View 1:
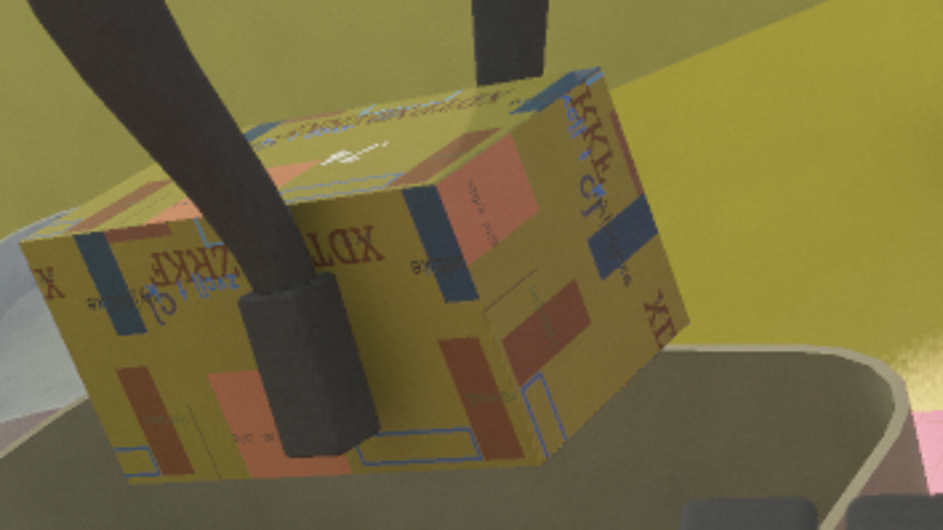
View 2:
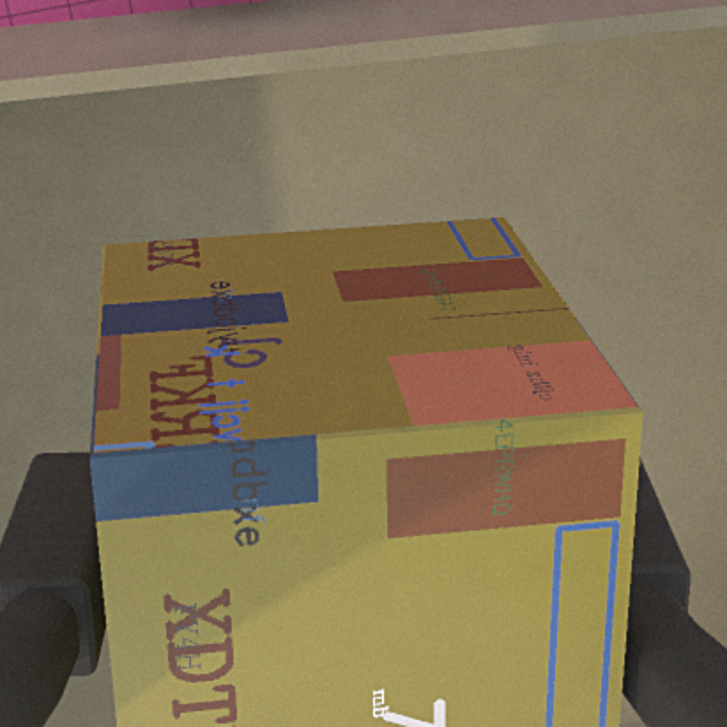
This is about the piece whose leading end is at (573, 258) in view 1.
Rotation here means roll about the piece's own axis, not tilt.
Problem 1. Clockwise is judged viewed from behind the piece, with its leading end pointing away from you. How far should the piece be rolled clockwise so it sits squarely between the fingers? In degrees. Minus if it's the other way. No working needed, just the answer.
-6.9
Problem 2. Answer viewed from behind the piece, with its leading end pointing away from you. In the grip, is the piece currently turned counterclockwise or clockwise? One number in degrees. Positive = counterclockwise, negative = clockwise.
-6.9
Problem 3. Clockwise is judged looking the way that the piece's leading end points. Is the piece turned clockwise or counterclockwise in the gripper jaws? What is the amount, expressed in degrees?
6.9° clockwise
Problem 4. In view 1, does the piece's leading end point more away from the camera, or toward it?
Toward
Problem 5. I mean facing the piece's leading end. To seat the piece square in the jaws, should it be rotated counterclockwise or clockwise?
Clockwise
